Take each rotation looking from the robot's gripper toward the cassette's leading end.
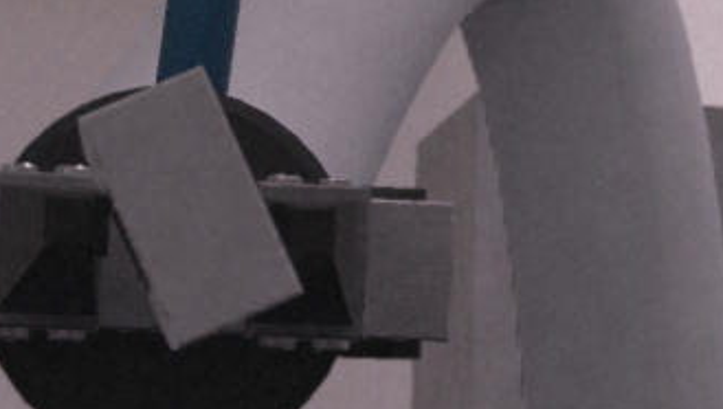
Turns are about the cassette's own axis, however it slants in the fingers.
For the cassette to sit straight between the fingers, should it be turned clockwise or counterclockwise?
counterclockwise
